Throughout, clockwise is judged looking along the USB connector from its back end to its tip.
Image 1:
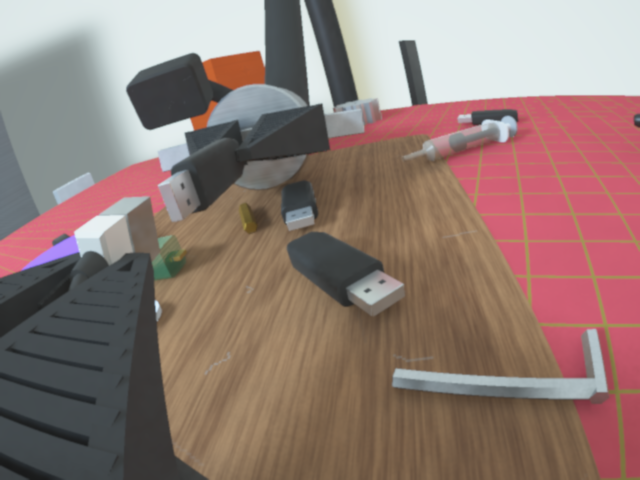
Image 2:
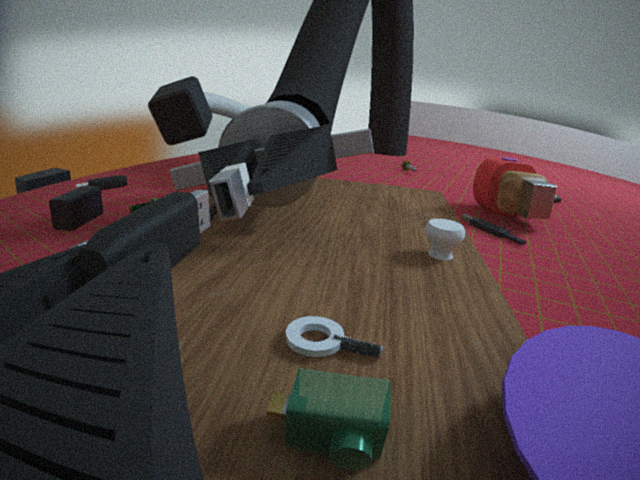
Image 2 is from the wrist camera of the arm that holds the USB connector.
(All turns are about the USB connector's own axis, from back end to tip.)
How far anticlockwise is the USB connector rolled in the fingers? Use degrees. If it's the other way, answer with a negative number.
-4
